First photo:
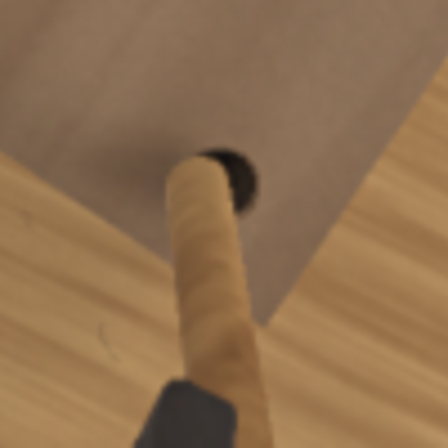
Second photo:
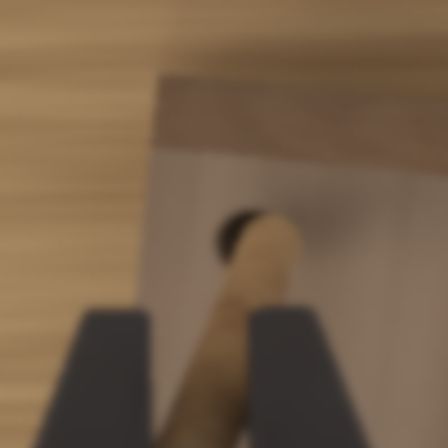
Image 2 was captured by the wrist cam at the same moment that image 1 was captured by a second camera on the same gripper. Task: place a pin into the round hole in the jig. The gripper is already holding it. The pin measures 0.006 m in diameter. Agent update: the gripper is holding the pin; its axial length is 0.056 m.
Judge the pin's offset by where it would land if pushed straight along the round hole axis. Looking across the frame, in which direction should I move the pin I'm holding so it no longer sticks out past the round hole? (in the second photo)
To the left.

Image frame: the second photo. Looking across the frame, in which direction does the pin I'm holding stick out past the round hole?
To the right.

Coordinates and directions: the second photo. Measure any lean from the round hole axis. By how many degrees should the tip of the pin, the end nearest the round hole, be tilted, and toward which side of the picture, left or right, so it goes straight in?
9° to the left

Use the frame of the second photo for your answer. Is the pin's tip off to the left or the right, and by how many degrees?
The right, 9°

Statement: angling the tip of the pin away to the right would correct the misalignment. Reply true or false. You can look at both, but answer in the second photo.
false
